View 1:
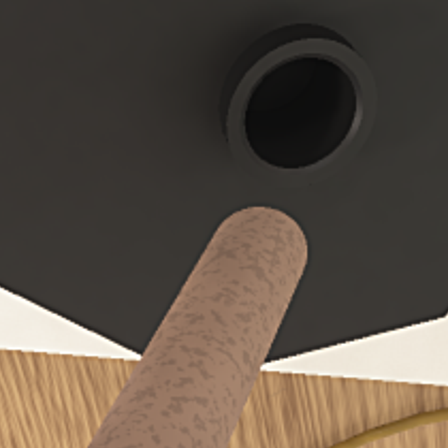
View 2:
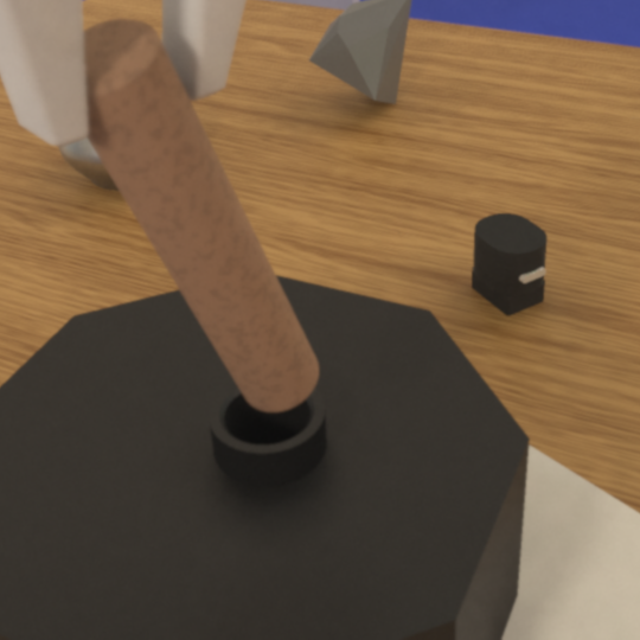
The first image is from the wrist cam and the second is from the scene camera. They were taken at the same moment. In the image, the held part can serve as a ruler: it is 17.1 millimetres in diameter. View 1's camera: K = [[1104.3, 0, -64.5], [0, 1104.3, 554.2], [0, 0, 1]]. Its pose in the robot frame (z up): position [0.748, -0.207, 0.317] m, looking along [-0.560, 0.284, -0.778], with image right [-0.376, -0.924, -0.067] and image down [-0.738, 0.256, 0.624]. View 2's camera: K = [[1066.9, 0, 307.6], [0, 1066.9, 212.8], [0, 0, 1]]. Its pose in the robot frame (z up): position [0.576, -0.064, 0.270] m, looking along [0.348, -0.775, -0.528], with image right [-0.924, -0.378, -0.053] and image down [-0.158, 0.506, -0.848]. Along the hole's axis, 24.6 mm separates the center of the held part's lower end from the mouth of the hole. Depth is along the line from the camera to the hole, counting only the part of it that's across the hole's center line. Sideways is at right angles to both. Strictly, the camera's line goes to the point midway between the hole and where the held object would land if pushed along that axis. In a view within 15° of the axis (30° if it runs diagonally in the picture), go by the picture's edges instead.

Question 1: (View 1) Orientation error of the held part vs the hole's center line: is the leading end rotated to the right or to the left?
right
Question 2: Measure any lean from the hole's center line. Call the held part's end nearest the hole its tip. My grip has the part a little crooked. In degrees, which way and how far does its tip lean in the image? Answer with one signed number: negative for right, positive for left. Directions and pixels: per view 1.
-18°
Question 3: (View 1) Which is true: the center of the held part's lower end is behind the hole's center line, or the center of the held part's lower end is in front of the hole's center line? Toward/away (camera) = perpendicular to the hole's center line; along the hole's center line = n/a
behind
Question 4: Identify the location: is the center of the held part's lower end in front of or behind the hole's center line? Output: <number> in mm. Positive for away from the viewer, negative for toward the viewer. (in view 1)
8.6
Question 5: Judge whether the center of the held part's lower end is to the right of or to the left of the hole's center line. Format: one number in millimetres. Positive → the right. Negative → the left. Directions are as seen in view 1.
-16.3
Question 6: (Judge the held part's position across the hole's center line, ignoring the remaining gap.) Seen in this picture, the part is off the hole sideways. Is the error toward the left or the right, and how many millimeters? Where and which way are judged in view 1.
Toward the left, 16.3 mm
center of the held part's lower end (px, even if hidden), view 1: (260, 249)
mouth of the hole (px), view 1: (301, 116)
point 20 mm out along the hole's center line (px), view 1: (322, 152)
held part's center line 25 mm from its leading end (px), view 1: (229, 310)
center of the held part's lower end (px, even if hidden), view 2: (281, 380)
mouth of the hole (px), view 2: (266, 411)
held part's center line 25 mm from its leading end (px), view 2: (244, 311)
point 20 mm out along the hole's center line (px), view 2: (260, 345)
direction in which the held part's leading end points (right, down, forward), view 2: [0.27, 0.64, 0.72]
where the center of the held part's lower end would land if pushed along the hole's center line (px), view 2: (289, 464)
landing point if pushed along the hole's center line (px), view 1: (240, 199)
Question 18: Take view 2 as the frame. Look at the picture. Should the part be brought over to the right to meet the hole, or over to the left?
left
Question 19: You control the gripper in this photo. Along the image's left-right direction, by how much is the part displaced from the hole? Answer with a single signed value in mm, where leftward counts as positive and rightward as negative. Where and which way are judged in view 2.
-4.0 mm
